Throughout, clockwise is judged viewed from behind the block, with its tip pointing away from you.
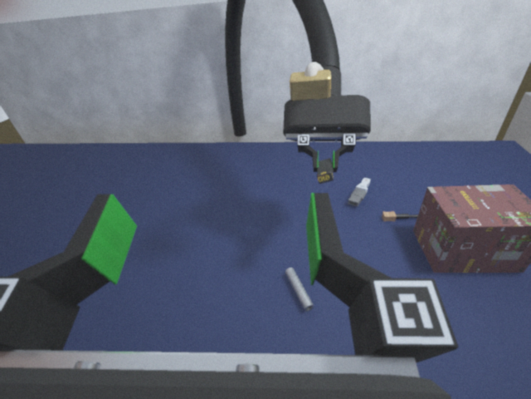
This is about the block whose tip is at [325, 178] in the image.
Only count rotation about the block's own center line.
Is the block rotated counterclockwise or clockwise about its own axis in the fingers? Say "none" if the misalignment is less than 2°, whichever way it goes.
Clockwise
